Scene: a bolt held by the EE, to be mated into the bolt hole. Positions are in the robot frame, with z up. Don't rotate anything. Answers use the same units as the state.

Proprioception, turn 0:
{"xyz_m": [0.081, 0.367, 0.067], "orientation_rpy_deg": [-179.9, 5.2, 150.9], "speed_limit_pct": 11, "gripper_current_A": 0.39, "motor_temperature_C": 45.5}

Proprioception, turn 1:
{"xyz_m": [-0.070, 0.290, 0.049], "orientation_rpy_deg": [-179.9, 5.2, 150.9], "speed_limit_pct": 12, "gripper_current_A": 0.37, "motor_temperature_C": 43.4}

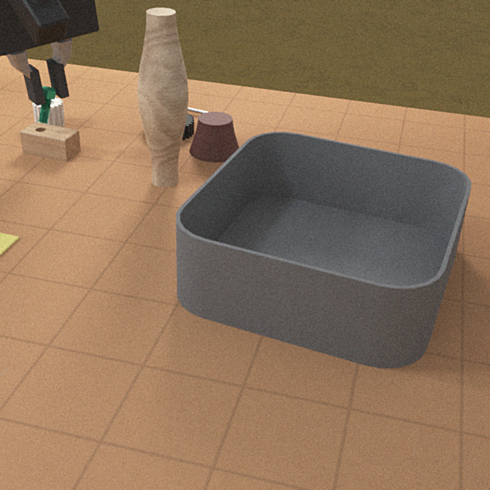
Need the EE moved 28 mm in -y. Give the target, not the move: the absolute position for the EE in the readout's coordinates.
[-0.070, 0.262, 0.049]
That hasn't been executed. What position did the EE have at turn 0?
[0.081, 0.367, 0.067]
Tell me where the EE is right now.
[-0.070, 0.290, 0.049]
